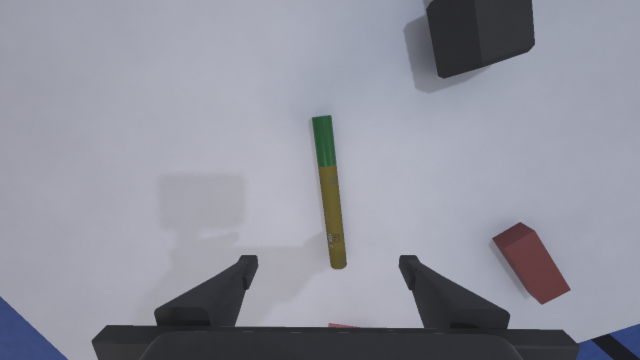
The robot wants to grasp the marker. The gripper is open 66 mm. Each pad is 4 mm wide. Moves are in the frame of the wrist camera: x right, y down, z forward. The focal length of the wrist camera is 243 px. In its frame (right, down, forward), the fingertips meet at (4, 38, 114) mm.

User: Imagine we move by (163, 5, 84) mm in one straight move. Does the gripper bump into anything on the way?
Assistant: No

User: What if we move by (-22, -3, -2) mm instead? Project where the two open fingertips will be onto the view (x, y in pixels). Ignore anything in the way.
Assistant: (210, 255) and (352, 255)

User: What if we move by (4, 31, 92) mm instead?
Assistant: (290, 261) and (368, 261)

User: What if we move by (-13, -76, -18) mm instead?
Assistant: (213, 86) and (379, 83)

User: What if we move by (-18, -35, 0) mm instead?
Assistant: (219, 187) and (359, 186)

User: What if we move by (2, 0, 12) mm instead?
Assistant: (267, 253) and (395, 253)

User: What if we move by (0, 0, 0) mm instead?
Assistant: (258, 260) and (398, 261)

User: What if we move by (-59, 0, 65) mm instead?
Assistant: (201, 231) and (290, 231)

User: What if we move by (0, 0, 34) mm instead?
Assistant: (272, 242) and (380, 242)
